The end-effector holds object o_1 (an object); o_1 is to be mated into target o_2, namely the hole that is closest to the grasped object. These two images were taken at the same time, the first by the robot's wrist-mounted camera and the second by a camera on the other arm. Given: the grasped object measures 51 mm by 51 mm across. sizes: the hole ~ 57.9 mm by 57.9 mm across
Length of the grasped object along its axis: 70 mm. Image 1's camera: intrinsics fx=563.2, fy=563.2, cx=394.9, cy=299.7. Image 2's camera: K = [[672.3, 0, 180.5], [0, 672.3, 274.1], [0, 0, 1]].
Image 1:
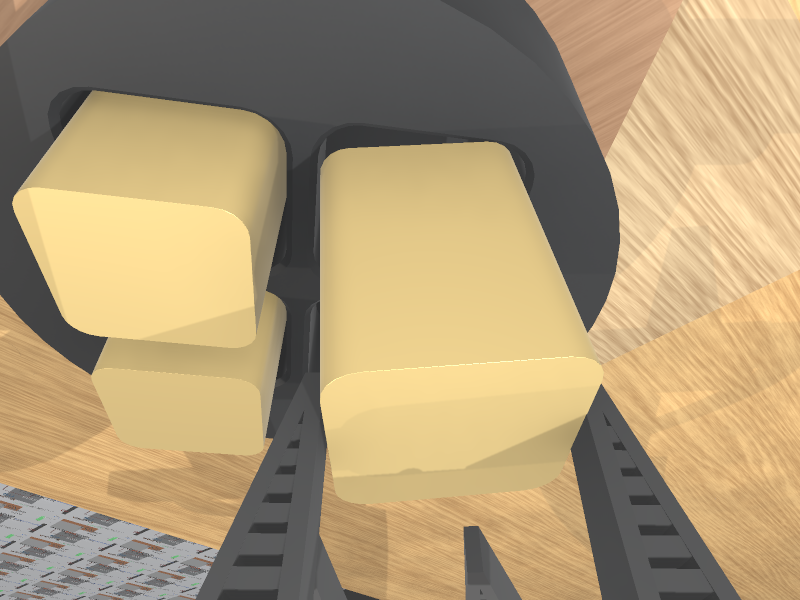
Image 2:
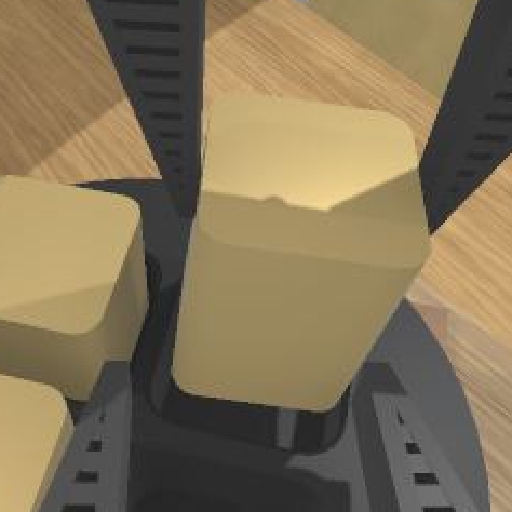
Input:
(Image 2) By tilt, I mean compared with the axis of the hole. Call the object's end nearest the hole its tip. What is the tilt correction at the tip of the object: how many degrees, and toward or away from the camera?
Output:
2.4° away from the camera

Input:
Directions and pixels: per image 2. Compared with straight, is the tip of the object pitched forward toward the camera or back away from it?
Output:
The tip is pitched forward toward the camera.

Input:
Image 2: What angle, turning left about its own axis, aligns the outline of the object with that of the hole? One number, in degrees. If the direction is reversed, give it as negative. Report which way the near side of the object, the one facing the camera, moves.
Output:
8.0

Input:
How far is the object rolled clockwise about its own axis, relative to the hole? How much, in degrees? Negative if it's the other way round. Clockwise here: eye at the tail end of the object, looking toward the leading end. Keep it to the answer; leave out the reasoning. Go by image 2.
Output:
-8.0

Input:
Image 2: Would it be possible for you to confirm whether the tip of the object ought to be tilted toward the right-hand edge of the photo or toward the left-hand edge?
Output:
It ought to be tilted toward the right-hand edge.

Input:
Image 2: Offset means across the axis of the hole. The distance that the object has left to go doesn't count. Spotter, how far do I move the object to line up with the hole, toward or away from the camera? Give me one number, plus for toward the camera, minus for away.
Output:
+4.3 mm
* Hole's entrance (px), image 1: [412, 223]
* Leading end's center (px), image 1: [415, 224]
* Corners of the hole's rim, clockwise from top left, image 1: [319, 124], [538, 152], [482, 297], [311, 280]
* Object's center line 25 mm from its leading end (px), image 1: [426, 285]
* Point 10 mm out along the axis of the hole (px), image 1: [413, 246]
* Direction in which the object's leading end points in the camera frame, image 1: [-0.09, -0.72, 0.69]
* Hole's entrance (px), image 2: [254, 349]
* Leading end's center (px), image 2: [258, 330]
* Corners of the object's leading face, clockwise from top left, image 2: [186, 256], [335, 276], [341, 415], [168, 391]
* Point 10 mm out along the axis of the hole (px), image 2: [256, 333]
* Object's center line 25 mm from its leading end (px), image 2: [274, 283]
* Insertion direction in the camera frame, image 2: [0.01, 0.58, 0.81]
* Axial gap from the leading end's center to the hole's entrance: 5.2 mm
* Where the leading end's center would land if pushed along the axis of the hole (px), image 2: [256, 338]
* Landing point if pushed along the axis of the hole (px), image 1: [415, 212]

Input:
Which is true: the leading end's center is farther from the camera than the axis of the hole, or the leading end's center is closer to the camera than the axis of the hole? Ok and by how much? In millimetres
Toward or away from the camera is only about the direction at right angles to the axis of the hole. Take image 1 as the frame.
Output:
4.2 mm closer

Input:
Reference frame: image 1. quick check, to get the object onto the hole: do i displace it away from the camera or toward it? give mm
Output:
away from the camera, 4.2 mm
